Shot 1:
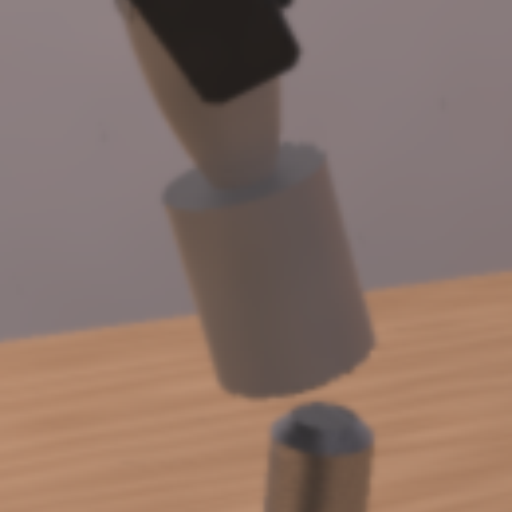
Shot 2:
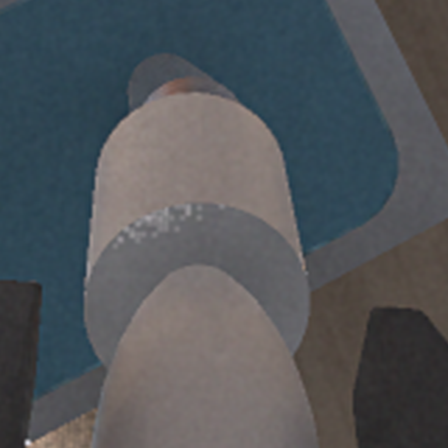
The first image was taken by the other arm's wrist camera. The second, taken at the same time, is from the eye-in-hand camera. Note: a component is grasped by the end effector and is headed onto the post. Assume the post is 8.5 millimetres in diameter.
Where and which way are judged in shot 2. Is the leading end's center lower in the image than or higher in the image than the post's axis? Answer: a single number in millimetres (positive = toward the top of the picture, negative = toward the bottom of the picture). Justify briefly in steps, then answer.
Leading end at (190, 179), post at (193, 137)
Gap along the axis ≈ 4.4 mm
Pushed straight on, it lands at (187, 172)
Its miss has a component of 35.2 px toward the bottom of the picture
Scale that way ≈ 13.97 px/mm
Offset = 35.2 / 13.97 = 2.5 mm
Answer: -2.5

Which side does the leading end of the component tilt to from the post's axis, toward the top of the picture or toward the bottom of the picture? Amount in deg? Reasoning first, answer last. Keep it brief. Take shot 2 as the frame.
Leading end at (190, 179)
20 mm back along its center line: (199, 342)
If it were straight, that would be at (210, 223)
The difference has a component of 123.1 px toward the bottom of the picture
At about 18.55 px/mm, that's 123.1 / 18.55 = 6.6 mm
Its rear end leans asin(6.6 / 20) = 19° that way, so its leading end points toward the top of the picture
Answer: 19° up

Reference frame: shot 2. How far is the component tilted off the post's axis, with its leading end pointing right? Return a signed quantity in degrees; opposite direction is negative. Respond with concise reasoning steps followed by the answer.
Leading end at (190, 179)
20 mm back along its center line: (199, 342)
If it were straight, that would be at (210, 223)
The difference has a component of 9.1 px left
At about 18.03 px/mm, that's 9.1 / 18.03 = 0.5 mm
Its rear end leans asin(0.5 / 20) = 1° that way, so its leading end points right
Answer: 1
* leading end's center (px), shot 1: (297, 362)
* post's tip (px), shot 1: (324, 415)
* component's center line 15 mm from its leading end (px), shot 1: (248, 191)
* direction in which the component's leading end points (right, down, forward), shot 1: [0.23, 0.89, 0.39]
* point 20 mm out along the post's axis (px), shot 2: (212, 167)
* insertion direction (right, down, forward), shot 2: [-0.10, 0.11, 0.99]
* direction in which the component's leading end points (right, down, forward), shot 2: [-0.07, -0.23, 0.97]
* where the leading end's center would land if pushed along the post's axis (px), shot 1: (293, 412)

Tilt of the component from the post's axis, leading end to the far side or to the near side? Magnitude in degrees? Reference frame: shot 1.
1° to the far side

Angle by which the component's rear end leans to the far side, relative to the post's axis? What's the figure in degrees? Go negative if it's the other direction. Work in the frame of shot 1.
-1
